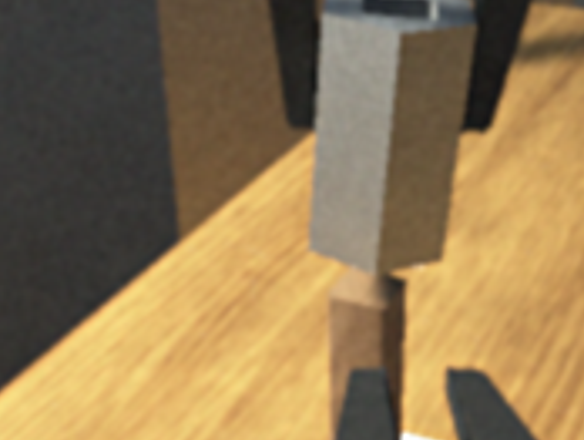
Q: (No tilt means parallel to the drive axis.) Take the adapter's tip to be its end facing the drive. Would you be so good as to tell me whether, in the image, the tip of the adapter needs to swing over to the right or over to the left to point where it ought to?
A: It needs to swing 4° over to the right.
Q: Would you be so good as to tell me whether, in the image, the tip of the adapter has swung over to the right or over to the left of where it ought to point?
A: It has swung 4° over to the left.
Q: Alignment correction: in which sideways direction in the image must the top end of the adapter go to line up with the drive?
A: Left
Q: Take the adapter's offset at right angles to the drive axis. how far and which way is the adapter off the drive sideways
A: 1.5 mm right
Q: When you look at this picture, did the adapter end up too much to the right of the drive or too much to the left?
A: right
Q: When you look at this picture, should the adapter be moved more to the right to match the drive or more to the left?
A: left
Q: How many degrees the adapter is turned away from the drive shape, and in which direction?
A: 23° counterclockwise
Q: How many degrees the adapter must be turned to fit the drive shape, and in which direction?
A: 23° clockwise
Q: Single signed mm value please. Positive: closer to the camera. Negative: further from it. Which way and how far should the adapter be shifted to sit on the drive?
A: 3.4
